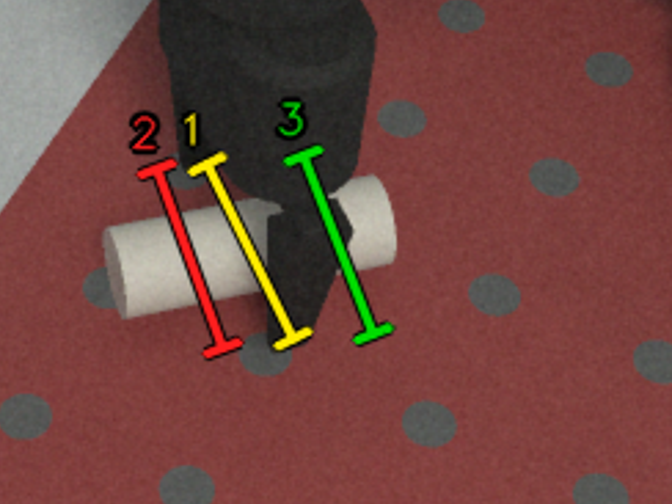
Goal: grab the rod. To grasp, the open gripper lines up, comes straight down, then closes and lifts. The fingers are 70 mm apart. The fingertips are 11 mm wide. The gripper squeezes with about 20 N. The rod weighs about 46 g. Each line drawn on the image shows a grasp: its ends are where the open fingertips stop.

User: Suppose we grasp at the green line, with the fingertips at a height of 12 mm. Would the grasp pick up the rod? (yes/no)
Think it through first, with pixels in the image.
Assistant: Open fingertips: (303, 155) and (373, 333)
Way in: clear.
The fingers overlap it by 16 mm from their tips.
Width at the pads: 28 mm
Once gripped, the pads press on it head-on.
Weight: about 46 g
Center of mass: (249, 246), 27 mm horizontally from the middle of where it's gripped
The pads can hold that.
Answer: yes
